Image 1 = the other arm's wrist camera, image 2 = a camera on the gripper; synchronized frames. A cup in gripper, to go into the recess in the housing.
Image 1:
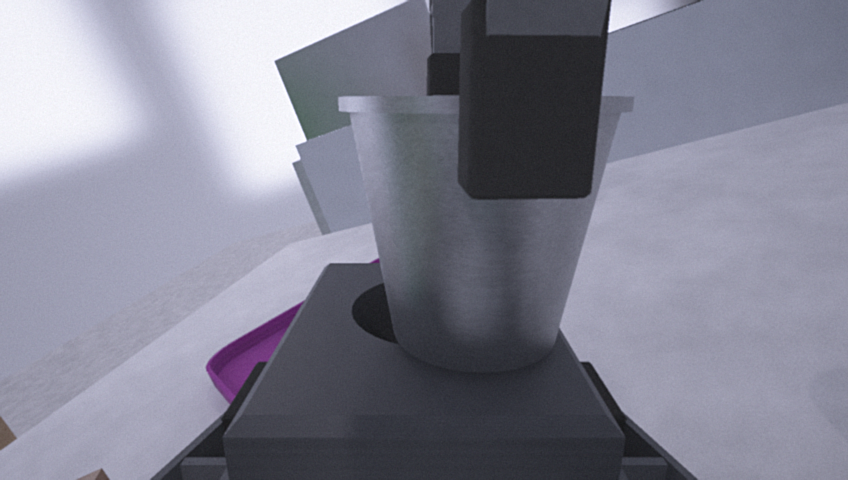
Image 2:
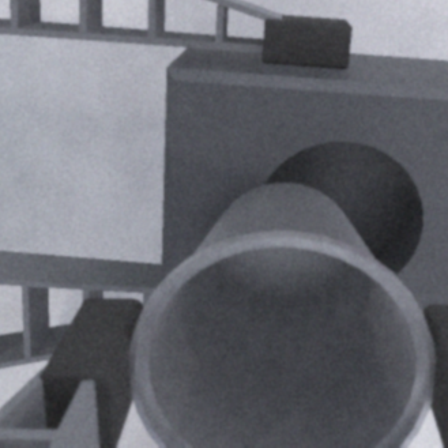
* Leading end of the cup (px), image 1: (473, 327)
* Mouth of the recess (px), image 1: (436, 305)
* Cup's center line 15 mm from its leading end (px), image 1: (476, 250)
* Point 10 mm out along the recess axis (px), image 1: (436, 260)
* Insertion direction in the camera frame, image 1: [0.00, 0.96, 0.29]
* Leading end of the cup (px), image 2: (283, 248)
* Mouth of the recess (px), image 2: (339, 221)
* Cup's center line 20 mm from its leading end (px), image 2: (283, 300)
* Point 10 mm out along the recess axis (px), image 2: (343, 243)
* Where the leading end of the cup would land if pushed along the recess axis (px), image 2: (283, 247)
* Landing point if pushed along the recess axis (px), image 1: (473, 330)
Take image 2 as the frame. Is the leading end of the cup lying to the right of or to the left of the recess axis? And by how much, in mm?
Left, 11.9 mm
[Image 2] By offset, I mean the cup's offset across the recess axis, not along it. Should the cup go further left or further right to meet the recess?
right
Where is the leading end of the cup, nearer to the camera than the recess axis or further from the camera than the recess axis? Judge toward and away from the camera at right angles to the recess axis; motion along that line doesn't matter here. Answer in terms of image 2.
Further
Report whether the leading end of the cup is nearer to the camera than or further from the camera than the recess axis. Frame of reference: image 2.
Further
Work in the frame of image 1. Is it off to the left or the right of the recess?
right
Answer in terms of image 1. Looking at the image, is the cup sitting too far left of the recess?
No
